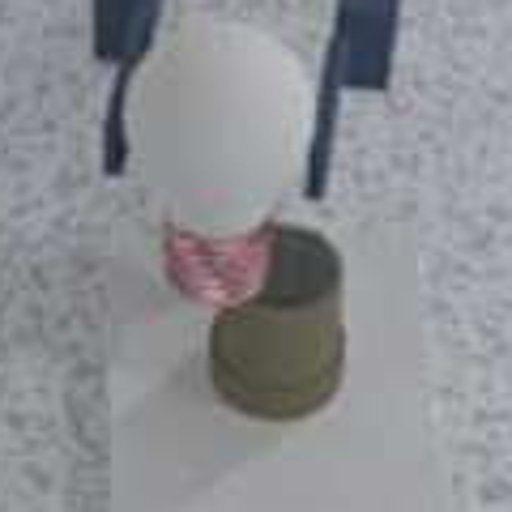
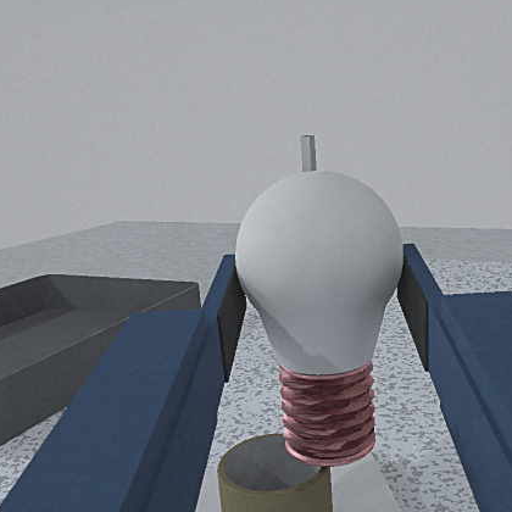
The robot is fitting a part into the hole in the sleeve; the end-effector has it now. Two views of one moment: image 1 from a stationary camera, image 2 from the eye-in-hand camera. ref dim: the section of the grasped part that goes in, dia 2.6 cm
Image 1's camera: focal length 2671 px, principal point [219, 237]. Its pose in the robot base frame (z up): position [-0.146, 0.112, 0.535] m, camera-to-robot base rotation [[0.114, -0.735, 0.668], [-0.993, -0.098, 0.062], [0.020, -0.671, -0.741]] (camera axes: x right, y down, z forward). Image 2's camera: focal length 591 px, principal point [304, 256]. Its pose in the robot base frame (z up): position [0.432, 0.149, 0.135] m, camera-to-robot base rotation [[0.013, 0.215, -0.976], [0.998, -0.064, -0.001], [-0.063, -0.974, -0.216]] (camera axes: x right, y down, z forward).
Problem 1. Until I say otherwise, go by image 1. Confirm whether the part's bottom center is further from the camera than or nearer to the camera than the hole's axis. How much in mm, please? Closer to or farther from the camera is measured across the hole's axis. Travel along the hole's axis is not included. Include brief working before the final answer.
Image 1: bottom at [215, 268], hole at [281, 267]
Image 2: bottom at [330, 443], hole at [273, 461]
Let g be the gap along the axis, d the offset away from image 1's camera, and s the offset to the right in image 1
s ≈ -16.1 mm
In image 1 it looks -1.0 mm out along the axis: 0.66 g + 0.75 d + 0.01 s = -1.0
In image 2 it looks 2.9 mm out along the axis: 0.85 g - 0.52 d = 2.9
Solving: g = 1.8 mm, d = -2.7 mm
Answer: 2.7 mm nearer
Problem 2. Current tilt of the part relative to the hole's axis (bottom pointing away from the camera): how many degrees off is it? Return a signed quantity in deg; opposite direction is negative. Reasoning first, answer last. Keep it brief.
If it were straight, the part would be seen about 41° from end-on
It's seen about 40° from end-on
Its top leans 41 - 40 = 1° nearer to the camera, so its bottom points further from the camera
Answer: +1
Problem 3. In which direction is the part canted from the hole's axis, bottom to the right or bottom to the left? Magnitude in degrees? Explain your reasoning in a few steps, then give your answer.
Bottom at [215, 268]
50 mm back along its center line: [219, 127]
If it were straight, that would be at [219, 123]
The difference has a component of 0.5 px to the left
At about 4.36 px/mm, that's 0.5 / 4.36 = 0.1 mm
Its top leans asin(0.1 / 50) = 0° that way
Answer: 0°
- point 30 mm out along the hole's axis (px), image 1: [286, 183]
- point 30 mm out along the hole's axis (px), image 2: [265, 358]
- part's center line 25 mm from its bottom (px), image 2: [325, 359]
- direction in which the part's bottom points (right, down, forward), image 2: [0.06, 0.98, 0.19]
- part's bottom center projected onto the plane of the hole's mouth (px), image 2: [330, 449]
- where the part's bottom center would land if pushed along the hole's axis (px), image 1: [215, 273]
